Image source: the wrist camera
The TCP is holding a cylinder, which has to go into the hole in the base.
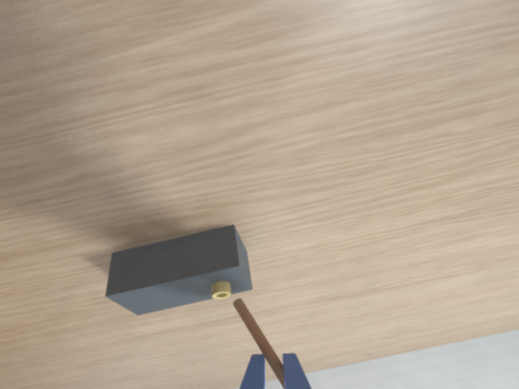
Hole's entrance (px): (221, 295)
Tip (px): (236, 300)
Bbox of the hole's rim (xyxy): [216, 293, 227, 297]
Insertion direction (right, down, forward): [-0.16, -0.77, 0.61]
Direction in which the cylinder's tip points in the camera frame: [-0.55, -0.69, 0.47]
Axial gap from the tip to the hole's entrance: 1.2 mm
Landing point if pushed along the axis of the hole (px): (236, 298)
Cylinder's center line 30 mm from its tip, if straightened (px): (244, 366)

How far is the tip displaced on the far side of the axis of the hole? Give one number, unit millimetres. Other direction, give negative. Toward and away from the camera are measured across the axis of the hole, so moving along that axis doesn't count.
6.2

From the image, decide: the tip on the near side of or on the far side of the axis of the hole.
Far side

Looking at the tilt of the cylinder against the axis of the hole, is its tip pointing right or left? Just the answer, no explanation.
Left

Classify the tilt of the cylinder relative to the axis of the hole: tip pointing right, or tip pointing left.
Left

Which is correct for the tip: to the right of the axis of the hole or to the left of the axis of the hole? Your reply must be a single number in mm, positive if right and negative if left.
7.0

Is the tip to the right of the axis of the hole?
Yes
